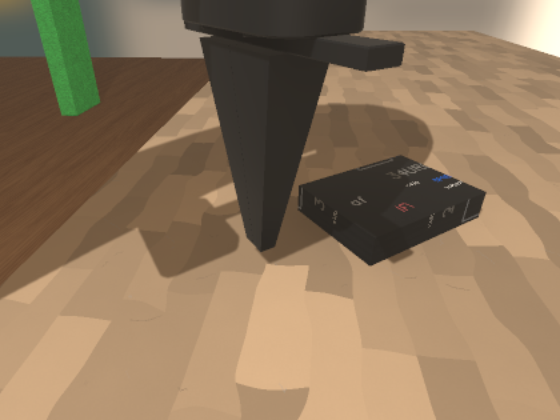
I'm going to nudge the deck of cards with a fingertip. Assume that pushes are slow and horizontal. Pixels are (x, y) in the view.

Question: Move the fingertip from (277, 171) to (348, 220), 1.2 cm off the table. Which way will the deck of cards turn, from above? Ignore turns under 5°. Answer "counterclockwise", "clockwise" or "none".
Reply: counterclockwise

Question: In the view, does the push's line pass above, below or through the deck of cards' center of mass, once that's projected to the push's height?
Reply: Below it

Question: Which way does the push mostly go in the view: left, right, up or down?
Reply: right
